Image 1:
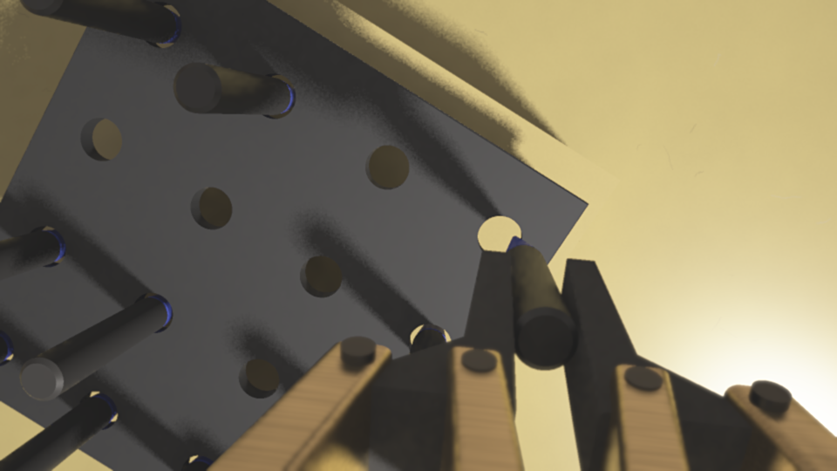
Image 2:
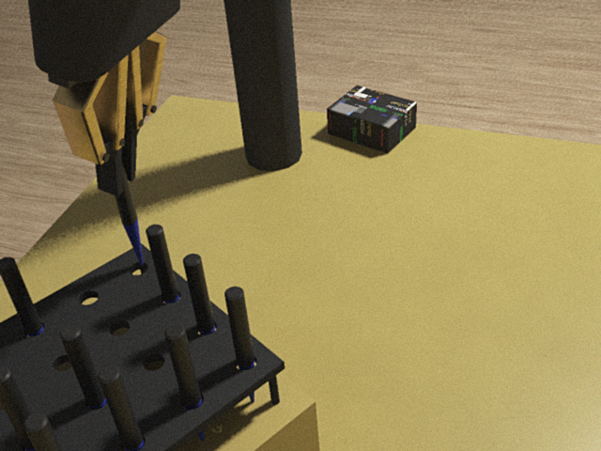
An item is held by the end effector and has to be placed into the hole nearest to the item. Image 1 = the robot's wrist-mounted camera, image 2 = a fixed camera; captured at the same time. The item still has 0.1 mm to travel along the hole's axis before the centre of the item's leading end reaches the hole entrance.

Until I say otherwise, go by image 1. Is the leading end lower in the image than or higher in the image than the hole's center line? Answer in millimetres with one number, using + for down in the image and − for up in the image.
0.2
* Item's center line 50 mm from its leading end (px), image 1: (527, 281)
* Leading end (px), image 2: (141, 264)
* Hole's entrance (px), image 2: (138, 268)
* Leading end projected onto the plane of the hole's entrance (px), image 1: (515, 239)
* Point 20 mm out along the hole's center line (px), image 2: (132, 244)
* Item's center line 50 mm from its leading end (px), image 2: (124, 201)
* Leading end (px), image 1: (515, 239)
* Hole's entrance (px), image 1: (499, 238)
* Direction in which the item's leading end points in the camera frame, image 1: [0.09, -0.16, 0.98]

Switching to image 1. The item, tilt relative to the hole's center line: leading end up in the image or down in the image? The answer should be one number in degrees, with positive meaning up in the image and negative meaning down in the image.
0.0
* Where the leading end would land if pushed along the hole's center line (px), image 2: (141, 264)
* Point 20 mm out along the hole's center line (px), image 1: (502, 252)
